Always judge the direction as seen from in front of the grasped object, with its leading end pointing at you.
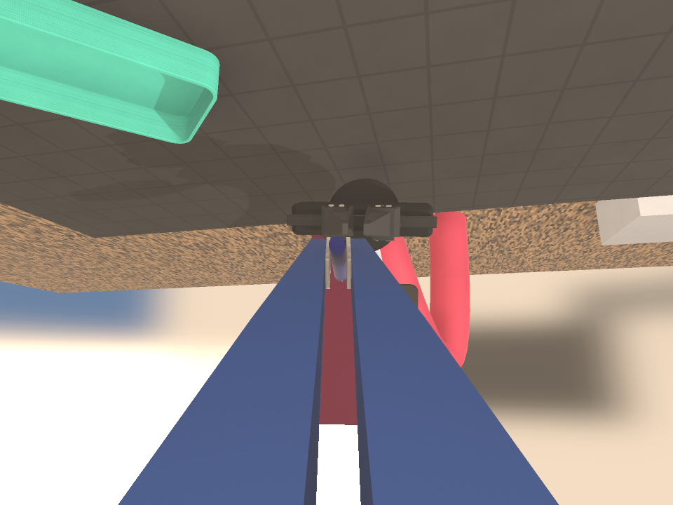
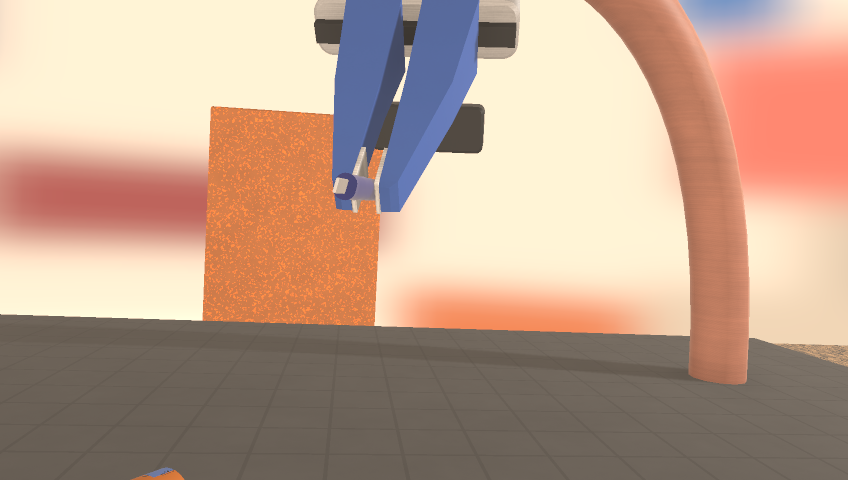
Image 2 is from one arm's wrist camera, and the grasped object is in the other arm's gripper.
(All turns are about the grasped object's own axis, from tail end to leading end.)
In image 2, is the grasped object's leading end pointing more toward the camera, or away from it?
toward

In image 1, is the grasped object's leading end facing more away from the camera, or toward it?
away

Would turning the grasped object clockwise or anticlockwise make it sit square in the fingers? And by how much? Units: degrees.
anticlockwise, 14°

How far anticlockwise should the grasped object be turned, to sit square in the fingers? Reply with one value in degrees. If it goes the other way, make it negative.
+14
